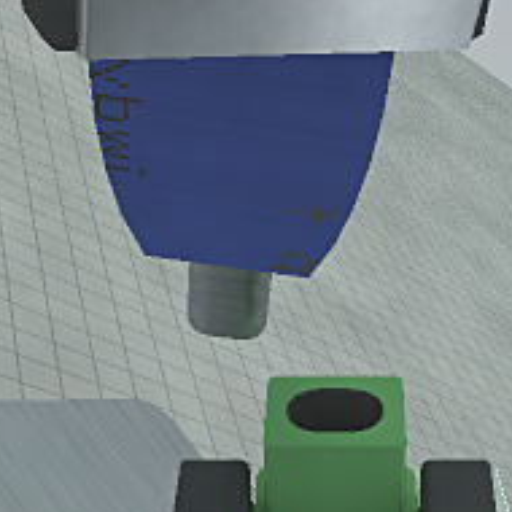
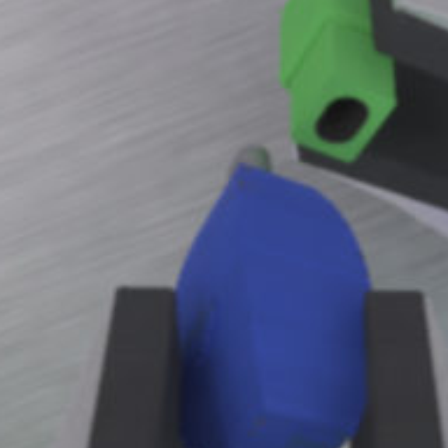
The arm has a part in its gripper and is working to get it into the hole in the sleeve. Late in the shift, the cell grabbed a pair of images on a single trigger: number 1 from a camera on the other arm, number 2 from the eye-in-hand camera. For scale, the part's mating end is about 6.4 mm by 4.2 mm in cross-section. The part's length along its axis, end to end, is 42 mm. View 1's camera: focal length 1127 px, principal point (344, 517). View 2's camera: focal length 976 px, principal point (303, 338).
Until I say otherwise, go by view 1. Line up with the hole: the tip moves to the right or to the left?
Right
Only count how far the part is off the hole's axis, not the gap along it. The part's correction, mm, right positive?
8 mm
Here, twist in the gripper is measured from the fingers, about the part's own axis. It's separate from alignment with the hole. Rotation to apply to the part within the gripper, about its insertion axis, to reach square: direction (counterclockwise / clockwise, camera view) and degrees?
counterclockwise, 27°
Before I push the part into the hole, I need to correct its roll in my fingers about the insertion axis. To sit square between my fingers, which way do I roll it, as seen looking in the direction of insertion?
Counterclockwise
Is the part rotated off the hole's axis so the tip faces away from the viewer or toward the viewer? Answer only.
Away
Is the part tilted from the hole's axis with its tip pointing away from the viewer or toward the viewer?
Away
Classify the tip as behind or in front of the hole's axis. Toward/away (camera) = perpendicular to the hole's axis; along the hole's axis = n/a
Behind
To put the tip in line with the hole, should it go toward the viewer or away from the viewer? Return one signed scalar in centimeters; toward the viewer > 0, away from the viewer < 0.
0.8
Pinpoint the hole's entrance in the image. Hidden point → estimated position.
(335, 410)
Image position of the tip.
(226, 322)
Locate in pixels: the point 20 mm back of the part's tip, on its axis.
(244, 88)
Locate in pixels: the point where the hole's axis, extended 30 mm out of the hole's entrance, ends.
(331, 14)
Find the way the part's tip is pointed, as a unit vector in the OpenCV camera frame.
[-0.14, 0.67, 0.73]
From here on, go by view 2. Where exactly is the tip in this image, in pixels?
(248, 164)
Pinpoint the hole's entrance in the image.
(341, 121)
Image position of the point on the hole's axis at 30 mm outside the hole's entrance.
(347, 329)
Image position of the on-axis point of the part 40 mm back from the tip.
(278, 440)
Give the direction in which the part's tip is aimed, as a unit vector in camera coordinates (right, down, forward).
[-0.10, -0.75, 0.65]
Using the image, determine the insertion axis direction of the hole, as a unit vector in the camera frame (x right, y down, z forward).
[0.01, -0.82, 0.58]
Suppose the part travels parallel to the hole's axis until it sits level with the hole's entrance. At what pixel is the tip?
(249, 148)
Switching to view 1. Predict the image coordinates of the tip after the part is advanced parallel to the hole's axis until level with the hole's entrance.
(229, 350)
